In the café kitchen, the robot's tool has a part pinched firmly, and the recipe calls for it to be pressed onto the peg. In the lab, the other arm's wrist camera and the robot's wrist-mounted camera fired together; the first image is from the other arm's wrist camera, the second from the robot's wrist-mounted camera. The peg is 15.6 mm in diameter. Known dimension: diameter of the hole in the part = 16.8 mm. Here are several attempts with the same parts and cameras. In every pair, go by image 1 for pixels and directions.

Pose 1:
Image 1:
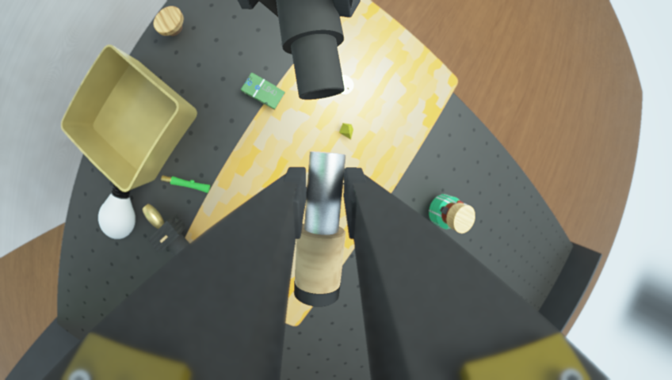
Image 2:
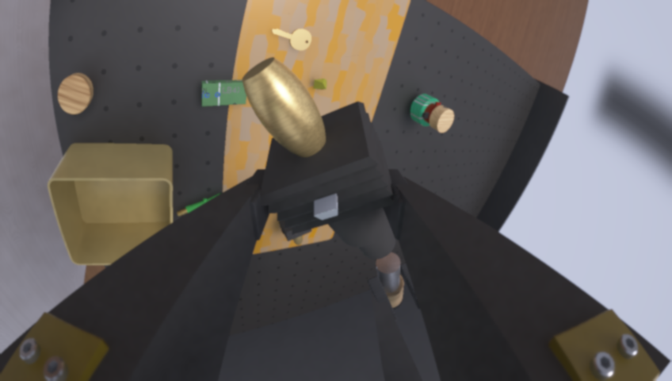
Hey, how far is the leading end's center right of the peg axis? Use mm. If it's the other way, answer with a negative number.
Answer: -4.7
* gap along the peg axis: 25.2 mm

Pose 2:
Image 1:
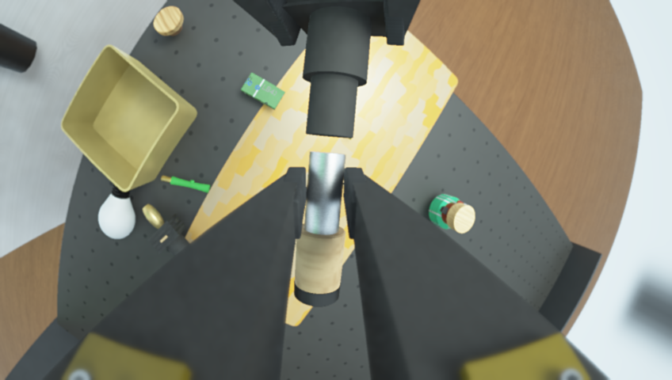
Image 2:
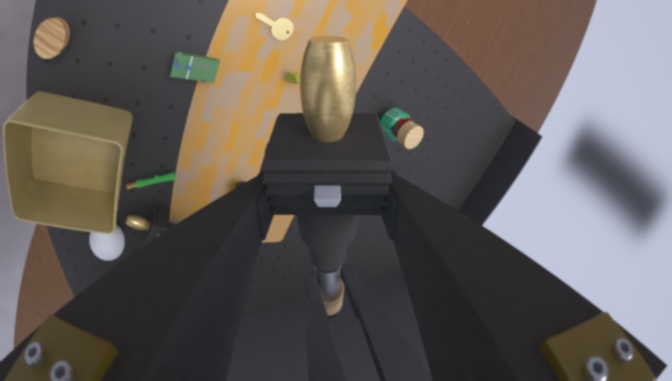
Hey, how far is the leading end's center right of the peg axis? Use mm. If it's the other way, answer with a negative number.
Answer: 0.0
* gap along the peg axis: 7.1 mm

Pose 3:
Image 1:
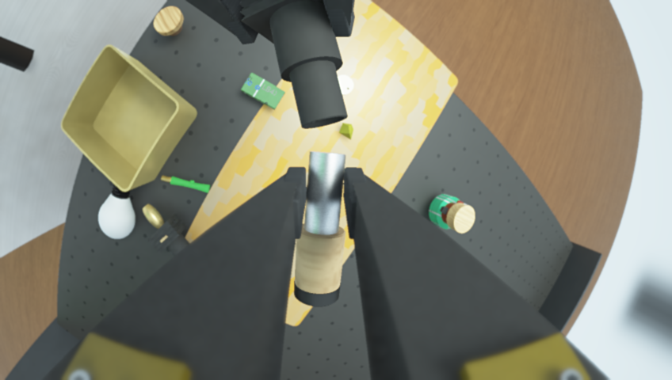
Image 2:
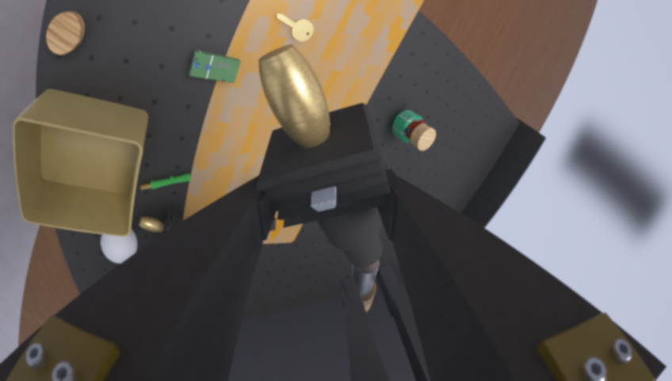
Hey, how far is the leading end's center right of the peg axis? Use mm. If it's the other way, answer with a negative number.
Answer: -2.4
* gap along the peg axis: 12.8 mm

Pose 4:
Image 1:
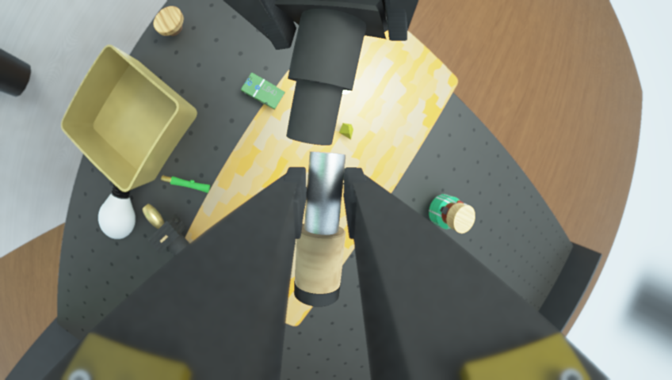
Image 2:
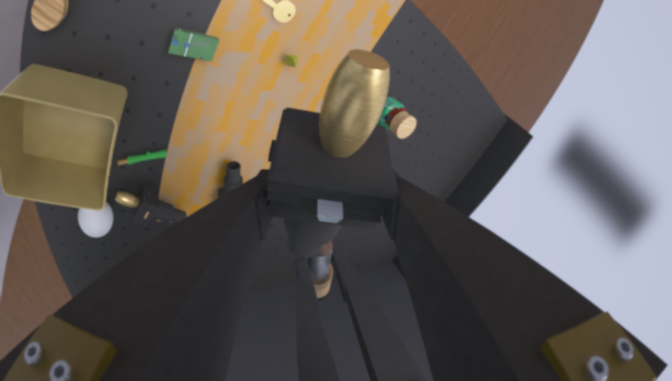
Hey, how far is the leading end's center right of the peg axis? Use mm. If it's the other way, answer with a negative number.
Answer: -8.5
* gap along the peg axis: 4.7 mm
